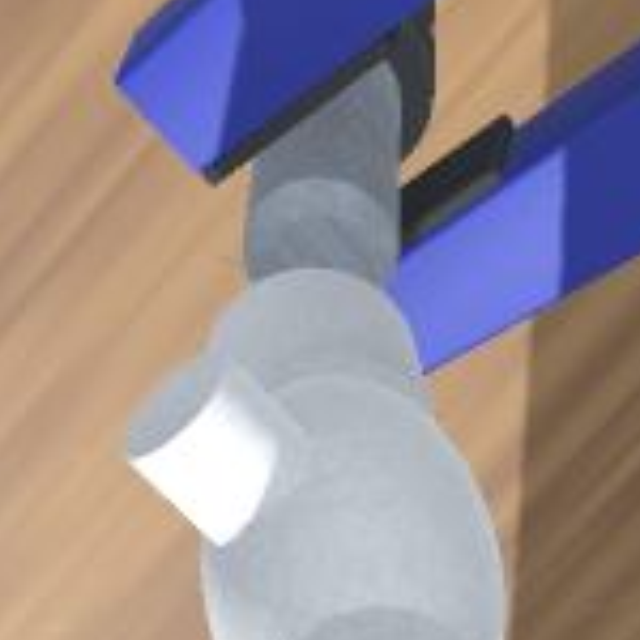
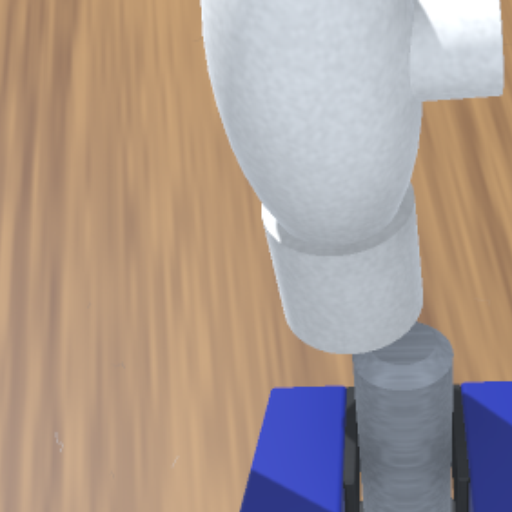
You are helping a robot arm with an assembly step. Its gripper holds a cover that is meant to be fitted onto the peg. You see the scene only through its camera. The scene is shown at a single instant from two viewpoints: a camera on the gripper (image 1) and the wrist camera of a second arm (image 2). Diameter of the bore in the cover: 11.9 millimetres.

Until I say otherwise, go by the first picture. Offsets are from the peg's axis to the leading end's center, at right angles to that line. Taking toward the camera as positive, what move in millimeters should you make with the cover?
8 mm
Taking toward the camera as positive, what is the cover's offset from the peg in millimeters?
-8 mm
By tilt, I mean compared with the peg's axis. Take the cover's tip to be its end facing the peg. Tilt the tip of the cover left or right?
Right
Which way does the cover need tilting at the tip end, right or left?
Right
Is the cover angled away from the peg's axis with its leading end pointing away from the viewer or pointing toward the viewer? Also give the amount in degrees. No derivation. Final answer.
2° away
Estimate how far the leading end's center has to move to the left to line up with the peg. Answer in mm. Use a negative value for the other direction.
0
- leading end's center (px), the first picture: x=310, y=367
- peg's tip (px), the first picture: x=319, y=263
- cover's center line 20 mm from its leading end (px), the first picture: x=334, y=489
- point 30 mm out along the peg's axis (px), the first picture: x=306, y=455
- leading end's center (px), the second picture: x=353, y=303
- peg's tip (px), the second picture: x=402, y=341
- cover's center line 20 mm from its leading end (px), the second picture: x=332, y=168
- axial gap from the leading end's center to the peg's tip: 1 mm
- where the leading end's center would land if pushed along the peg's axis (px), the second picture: x=354, y=310
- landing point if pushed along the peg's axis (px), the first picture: x=311, y=361
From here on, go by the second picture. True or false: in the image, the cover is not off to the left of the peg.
False
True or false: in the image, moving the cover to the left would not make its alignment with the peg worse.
False
